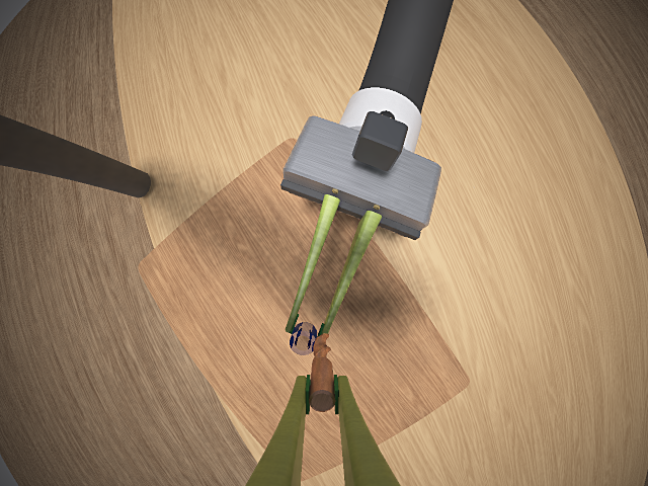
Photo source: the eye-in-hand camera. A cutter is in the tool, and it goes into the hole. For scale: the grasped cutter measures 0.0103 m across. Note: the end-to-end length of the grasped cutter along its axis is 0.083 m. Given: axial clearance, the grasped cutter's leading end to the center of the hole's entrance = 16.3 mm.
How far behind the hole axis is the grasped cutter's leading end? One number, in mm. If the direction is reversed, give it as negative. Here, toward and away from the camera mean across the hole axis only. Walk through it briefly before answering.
Leading end at (322, 338), hole at (302, 343)
Gap along the axis ≈ 16.3 mm
Pushed straight in, it lands at (322, 330)
Its miss has a component of 15.2 px toward the viewer
Scale that way ≈ 1.34 px/mm
Offset = 15.2 / 1.34 = 11.3 mm
=> -11.3
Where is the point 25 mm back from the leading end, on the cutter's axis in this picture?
(322, 351)
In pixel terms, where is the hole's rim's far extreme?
(301, 350)
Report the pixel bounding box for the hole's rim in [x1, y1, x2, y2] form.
[294, 335, 310, 350]
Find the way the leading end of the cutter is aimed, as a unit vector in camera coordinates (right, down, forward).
[-0.01, 0.00, 1.00]
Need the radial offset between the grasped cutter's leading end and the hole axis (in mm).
16.7 mm
